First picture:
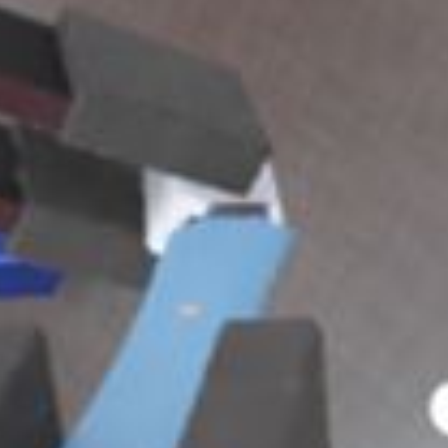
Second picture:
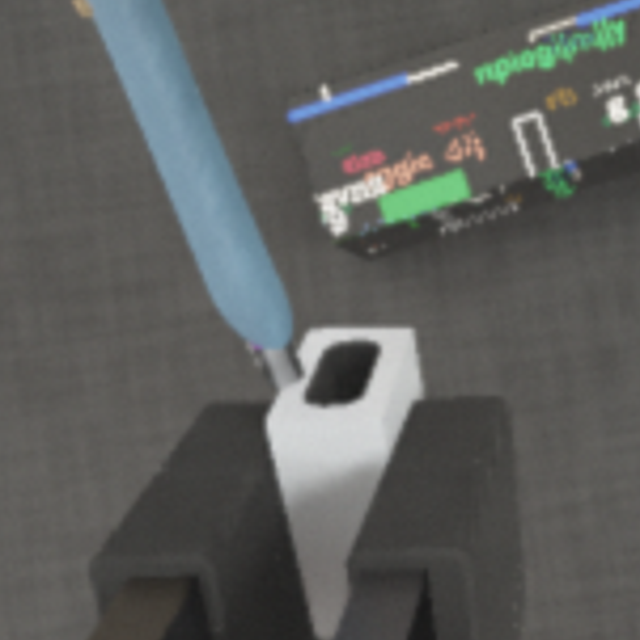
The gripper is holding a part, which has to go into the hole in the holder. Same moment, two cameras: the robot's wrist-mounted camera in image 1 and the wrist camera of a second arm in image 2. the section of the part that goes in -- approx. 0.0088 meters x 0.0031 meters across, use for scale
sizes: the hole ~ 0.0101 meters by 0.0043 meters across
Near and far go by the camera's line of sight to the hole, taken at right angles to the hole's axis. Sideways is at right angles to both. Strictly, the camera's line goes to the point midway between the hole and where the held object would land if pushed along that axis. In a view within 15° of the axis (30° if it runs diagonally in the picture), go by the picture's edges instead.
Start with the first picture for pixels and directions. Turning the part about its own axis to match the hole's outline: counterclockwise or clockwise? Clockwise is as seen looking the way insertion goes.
Clockwise

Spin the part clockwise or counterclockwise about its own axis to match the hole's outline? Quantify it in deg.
31° clockwise

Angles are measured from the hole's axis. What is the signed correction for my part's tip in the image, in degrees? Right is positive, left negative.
-12°
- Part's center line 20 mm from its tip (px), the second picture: (197, 173)
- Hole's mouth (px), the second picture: (343, 372)

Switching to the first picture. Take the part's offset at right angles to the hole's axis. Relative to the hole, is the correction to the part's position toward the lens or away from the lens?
Away from the lens

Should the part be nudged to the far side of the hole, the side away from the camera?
Yes
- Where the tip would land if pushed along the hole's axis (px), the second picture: (277, 372)
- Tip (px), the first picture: (240, 213)
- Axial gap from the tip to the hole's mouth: 1.7 mm
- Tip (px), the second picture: (273, 355)
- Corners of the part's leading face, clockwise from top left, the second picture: (240, 333), (273, 319), (307, 378), (274, 393)
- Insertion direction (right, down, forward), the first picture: [-0.26, -0.56, 0.79]

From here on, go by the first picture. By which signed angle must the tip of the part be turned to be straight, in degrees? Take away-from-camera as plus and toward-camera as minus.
-11°

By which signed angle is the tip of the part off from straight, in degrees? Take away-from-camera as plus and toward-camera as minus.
+11°
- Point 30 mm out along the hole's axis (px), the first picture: (240, 376)
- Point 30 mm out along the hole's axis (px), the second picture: (278, 29)
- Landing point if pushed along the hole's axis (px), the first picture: (238, 207)
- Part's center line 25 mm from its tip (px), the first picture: (208, 293)
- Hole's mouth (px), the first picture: (218, 240)
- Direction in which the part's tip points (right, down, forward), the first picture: [-0.04, -0.42, 0.90]

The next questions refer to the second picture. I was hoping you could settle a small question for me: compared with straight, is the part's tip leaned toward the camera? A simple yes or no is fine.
No

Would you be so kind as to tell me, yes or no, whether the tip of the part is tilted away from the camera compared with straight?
Yes
